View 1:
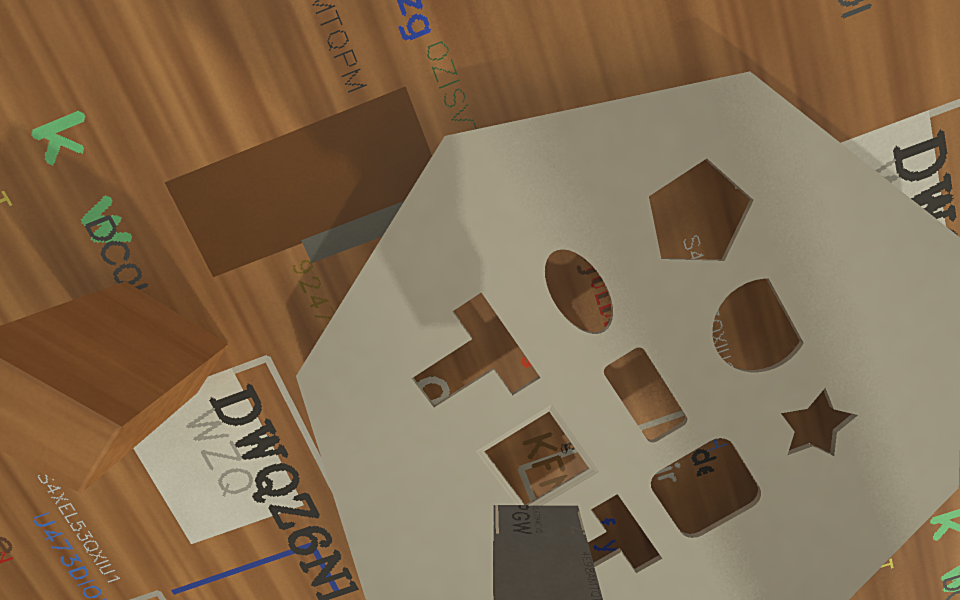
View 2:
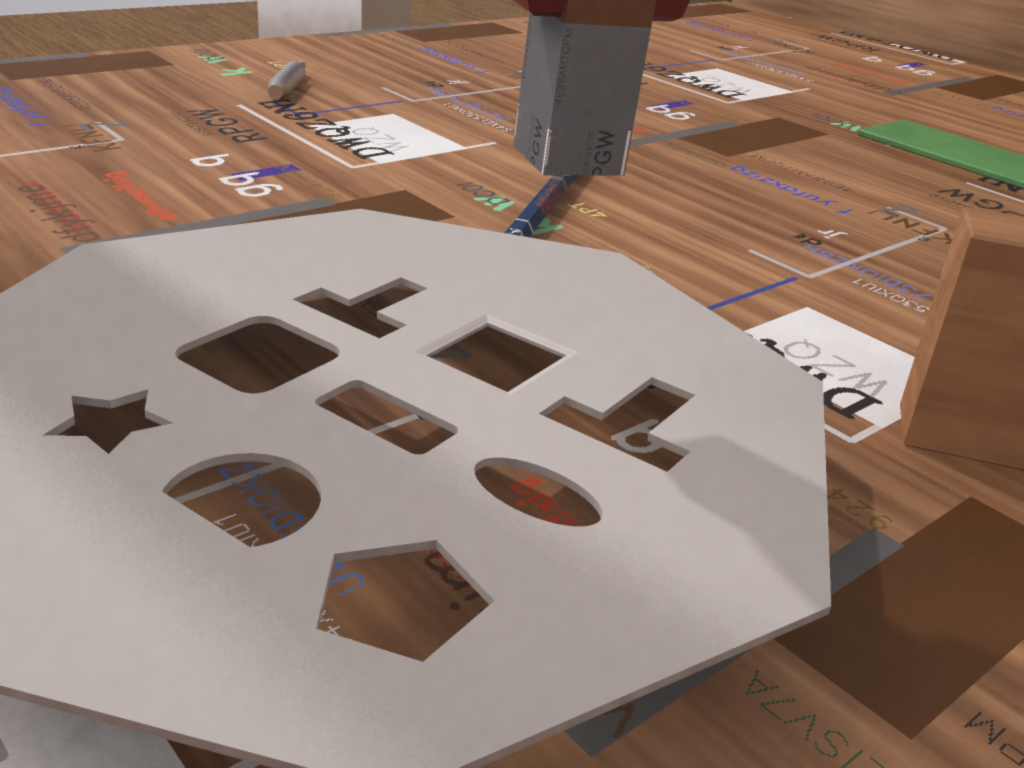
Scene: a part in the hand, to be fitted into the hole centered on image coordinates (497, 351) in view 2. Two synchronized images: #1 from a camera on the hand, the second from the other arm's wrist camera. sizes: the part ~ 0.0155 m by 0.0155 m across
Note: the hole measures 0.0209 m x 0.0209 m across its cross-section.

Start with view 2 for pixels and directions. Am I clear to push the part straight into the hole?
Not yet. Tilt the part's back end 2.2° to the left, pivoting on its tip. Roll it 34.0° anticlockwise, as seen from its back end. Move the part 9.9 mm to the left and 7.0 mm further from the camera. Then push it straight in.
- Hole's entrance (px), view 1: (537, 461)
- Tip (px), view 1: (534, 541)
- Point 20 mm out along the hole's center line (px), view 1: (548, 508)
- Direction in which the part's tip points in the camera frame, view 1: [0.01, -0.24, 0.97]
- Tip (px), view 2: (567, 160)
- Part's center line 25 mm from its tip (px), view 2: (589, 16)
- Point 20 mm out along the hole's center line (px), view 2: (505, 263)
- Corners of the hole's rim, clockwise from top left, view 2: (426, 351), (488, 319), (567, 351), (507, 388)
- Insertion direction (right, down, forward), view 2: [-0.08, 0.86, 0.50]
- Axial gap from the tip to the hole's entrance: 44.1 mm
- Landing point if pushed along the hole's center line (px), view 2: (543, 372)
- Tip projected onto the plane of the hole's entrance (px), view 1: (514, 427)

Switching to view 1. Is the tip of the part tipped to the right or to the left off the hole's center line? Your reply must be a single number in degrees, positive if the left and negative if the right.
-2.0

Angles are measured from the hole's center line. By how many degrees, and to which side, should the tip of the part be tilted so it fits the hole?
2.0° to the left
